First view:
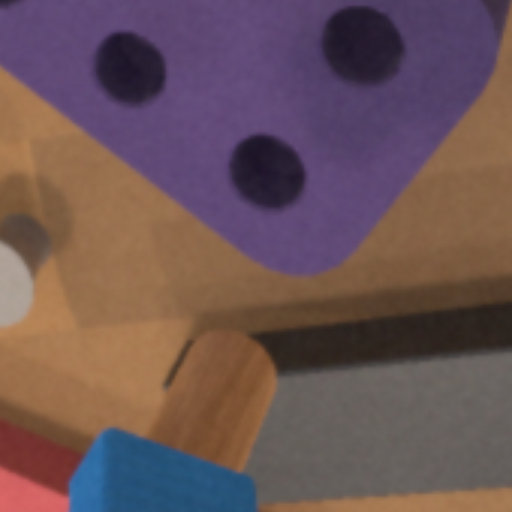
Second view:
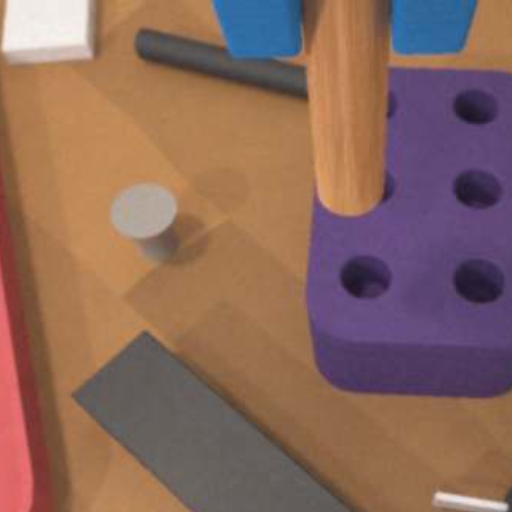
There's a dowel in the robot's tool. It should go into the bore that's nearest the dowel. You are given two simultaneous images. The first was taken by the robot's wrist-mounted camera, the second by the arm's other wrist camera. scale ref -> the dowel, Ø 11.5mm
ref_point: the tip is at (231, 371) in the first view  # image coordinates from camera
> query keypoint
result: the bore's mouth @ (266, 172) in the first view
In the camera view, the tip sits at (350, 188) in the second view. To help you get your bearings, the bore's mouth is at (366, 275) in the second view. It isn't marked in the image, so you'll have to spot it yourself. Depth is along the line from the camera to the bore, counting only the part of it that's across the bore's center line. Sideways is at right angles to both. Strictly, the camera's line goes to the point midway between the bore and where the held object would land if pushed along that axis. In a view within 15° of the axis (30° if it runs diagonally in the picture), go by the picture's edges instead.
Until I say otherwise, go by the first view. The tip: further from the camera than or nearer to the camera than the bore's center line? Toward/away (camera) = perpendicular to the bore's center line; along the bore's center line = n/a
further

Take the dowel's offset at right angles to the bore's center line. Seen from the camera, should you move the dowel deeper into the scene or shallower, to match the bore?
Shallower

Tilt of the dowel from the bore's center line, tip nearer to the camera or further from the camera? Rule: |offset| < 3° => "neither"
neither
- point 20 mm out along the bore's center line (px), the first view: (230, 235)
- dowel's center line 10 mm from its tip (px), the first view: (208, 420)
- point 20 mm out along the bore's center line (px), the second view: (367, 220)
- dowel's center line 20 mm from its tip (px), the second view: (348, 96)
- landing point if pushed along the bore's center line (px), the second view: (353, 307)
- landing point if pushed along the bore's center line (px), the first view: (303, 220)
